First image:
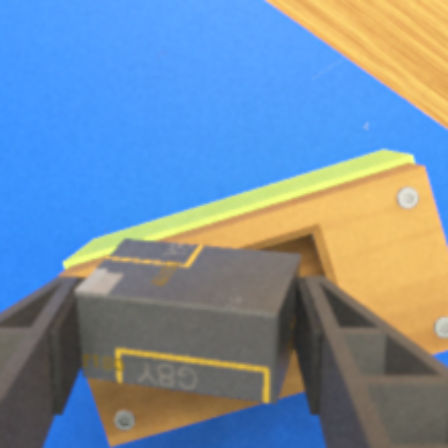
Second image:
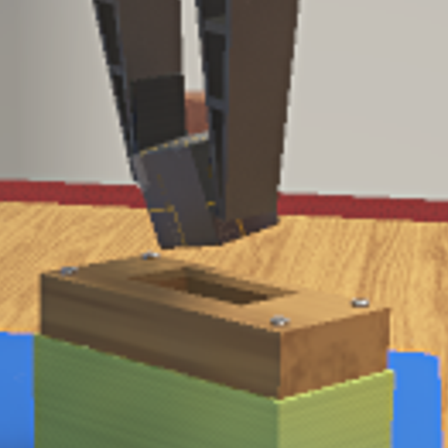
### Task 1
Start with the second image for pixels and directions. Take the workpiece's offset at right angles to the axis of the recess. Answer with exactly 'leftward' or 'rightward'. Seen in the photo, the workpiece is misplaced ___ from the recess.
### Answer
rightward
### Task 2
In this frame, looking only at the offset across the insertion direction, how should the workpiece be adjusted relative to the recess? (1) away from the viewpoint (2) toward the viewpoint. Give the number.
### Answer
2
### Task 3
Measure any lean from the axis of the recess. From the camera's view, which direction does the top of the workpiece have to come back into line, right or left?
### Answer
Right
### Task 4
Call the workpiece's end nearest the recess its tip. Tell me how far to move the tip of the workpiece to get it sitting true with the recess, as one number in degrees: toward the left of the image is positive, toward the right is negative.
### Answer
18°
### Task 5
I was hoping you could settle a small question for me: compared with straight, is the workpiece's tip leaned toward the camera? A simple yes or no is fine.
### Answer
Yes
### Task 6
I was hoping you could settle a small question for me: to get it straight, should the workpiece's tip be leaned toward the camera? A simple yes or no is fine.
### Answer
No
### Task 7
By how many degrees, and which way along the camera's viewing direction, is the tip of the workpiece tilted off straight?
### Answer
4° toward the camera
